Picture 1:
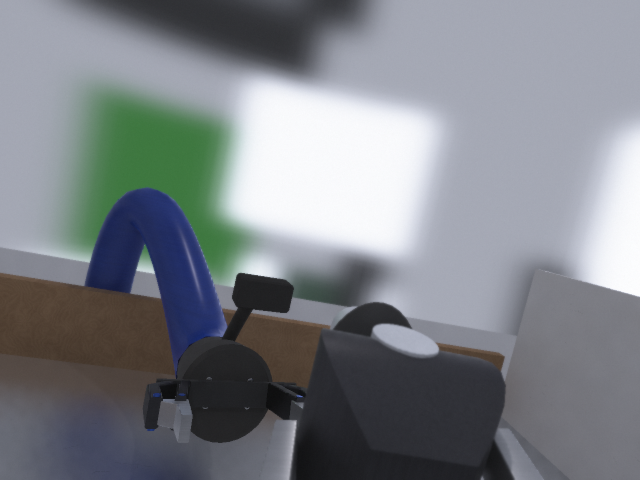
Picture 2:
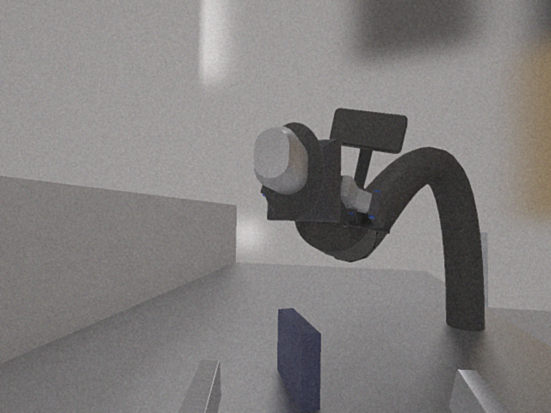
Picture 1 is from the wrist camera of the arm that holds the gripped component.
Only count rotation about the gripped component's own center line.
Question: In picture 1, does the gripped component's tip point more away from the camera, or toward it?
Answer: Away

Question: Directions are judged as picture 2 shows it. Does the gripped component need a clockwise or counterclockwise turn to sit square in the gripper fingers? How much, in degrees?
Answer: 11° clockwise

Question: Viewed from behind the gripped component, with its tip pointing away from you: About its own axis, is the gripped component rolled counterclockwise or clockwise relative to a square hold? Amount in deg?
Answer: 11° clockwise

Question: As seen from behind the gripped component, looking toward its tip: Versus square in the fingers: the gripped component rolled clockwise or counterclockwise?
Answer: Clockwise

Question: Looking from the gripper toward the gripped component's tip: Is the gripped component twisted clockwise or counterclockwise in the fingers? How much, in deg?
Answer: 11° clockwise
